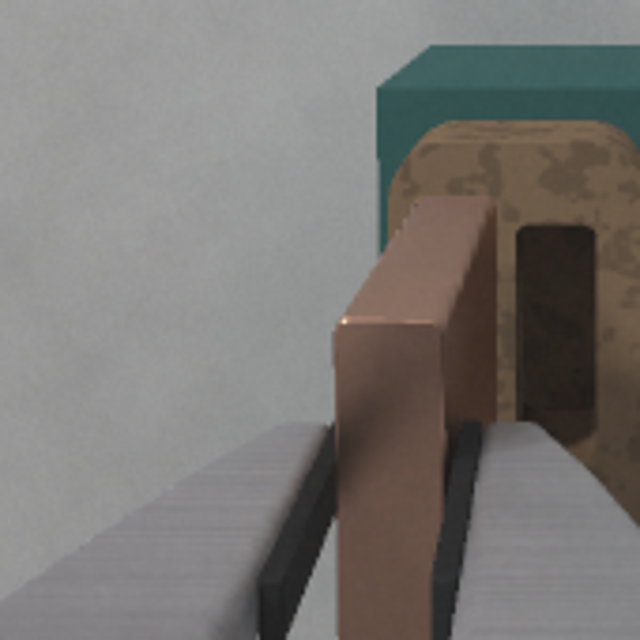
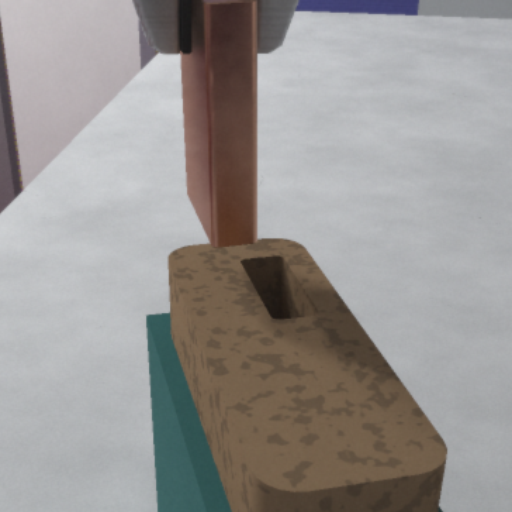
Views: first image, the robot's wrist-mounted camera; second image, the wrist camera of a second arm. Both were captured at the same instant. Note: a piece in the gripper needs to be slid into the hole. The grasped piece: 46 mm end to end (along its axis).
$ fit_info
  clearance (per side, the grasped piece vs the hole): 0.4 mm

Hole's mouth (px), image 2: [277, 285]
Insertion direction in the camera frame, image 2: [-0.01, 0.84, 0.54]
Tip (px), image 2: [220, 216]
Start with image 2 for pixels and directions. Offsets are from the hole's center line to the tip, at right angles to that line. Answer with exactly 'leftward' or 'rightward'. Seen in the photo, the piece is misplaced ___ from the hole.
leftward
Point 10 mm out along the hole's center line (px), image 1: [553, 367]
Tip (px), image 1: [456, 318]
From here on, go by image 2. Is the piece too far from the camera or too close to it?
Too far from the camera, by 4.1 mm.
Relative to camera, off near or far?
Far
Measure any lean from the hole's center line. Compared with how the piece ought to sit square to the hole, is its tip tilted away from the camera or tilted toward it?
Away from the camera
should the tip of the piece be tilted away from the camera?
no
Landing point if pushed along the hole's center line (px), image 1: [467, 286]
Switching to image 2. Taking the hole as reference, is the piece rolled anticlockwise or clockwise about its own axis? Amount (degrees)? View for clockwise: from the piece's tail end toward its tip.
0°
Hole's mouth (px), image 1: [556, 342]
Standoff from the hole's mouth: 14.1 mm
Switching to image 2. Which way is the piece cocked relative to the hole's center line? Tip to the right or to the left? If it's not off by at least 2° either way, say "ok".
ok
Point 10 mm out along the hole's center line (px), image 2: [279, 242]
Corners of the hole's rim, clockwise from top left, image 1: [515, 224], [596, 224], [596, 459], [515, 458]
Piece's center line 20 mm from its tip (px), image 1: [432, 379]
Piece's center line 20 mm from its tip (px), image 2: [217, 123]
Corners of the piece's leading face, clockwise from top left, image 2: [186, 192], [227, 188], [258, 243], [212, 248]
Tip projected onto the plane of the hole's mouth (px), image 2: [220, 276]
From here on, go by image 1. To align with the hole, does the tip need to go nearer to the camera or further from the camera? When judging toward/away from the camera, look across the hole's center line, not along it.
Further
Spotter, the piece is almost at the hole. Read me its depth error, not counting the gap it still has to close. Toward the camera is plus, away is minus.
+4.4 mm
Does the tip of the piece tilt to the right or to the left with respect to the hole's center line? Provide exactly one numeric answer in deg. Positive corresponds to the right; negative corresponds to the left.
1
